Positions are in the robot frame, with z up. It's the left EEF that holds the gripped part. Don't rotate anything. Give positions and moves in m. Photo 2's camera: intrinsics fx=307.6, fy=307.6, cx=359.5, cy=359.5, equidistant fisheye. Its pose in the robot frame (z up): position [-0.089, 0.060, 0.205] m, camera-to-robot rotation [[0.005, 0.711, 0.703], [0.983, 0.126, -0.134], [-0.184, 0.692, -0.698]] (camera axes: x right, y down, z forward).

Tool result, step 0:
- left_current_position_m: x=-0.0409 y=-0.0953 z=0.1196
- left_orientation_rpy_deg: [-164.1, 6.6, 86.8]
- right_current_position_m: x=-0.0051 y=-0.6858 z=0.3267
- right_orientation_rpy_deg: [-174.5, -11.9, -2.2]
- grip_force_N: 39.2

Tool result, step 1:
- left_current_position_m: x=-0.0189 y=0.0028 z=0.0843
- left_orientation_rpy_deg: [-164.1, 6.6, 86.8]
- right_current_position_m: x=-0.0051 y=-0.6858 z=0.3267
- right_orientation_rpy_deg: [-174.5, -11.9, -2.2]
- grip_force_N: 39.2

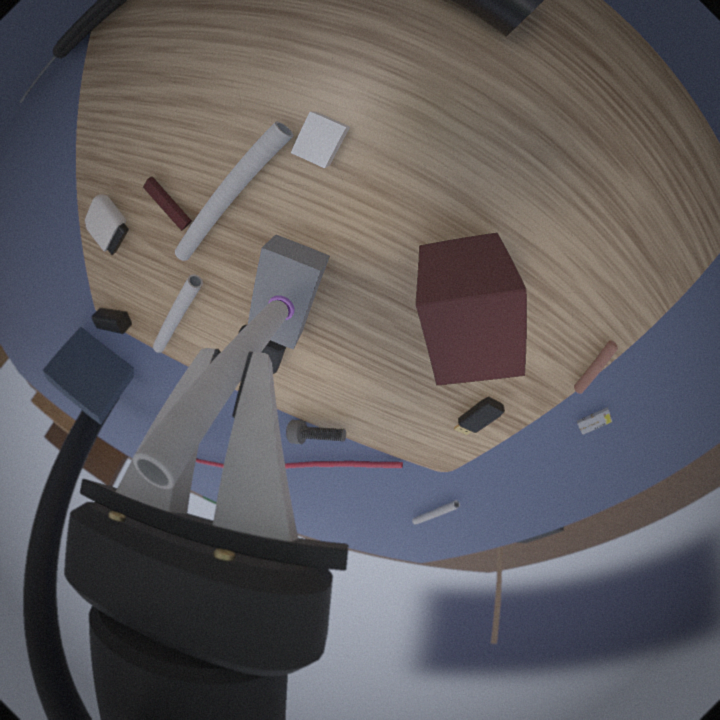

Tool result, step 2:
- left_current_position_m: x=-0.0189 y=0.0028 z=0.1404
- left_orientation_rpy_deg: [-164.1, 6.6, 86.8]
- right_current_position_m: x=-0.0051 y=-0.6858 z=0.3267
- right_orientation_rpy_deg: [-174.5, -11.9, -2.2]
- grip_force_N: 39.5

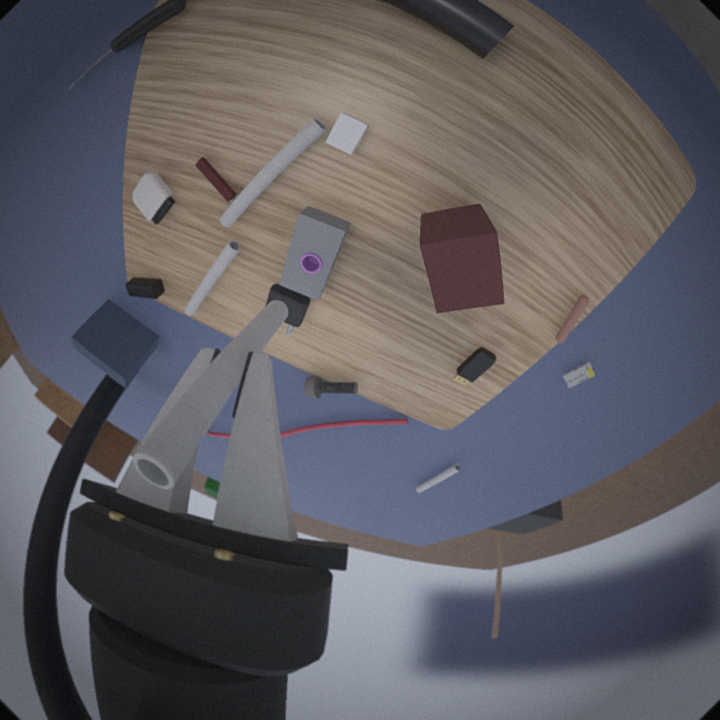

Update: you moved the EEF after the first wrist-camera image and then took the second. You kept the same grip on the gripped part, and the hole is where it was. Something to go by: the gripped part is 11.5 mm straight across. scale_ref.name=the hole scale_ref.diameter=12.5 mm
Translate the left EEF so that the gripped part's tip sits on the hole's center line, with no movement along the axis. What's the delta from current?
x=0.0111 y=-0.0071 z=0.0000
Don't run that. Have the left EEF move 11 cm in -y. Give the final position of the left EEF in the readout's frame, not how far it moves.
x=-0.0189 y=-0.1072 z=0.1404
